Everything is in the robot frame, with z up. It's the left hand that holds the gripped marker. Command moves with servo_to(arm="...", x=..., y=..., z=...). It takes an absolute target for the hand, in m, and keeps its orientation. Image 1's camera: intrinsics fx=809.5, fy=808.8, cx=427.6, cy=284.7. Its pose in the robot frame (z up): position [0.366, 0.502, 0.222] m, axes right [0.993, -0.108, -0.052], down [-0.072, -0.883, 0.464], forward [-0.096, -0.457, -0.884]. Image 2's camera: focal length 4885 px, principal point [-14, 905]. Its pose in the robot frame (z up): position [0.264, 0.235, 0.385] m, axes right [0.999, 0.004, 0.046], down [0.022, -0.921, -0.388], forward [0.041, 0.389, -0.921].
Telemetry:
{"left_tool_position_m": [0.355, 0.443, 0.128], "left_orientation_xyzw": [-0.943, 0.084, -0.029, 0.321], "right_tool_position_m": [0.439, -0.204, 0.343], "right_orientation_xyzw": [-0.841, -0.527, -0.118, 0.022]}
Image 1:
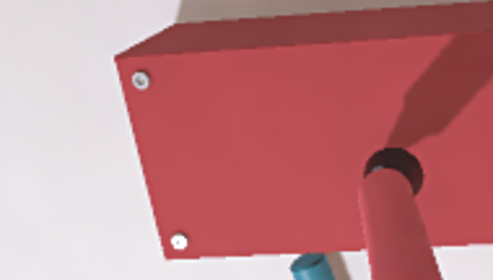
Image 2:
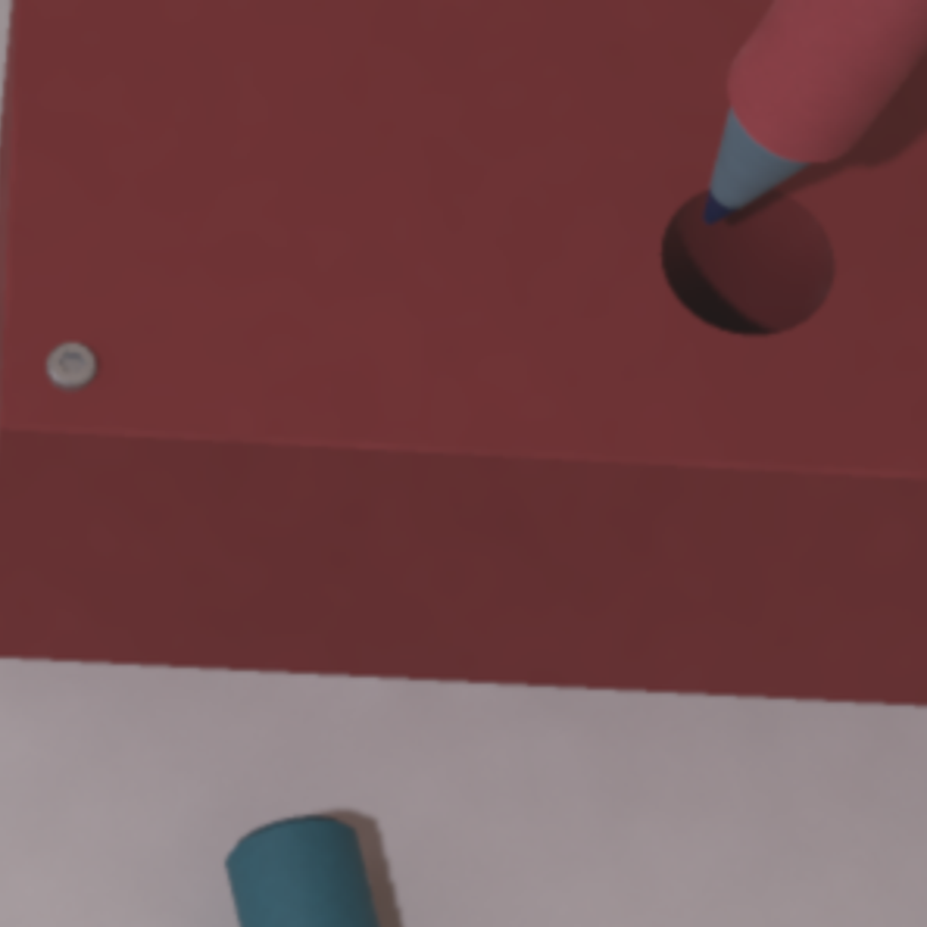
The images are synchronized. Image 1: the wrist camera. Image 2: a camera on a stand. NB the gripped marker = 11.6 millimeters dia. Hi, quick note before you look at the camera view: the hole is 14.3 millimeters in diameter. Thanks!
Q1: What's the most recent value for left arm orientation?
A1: [-0.943, 0.084, -0.029, 0.321]

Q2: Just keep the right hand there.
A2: servo_to(arm="right", x=0.439, y=-0.204, z=0.343)
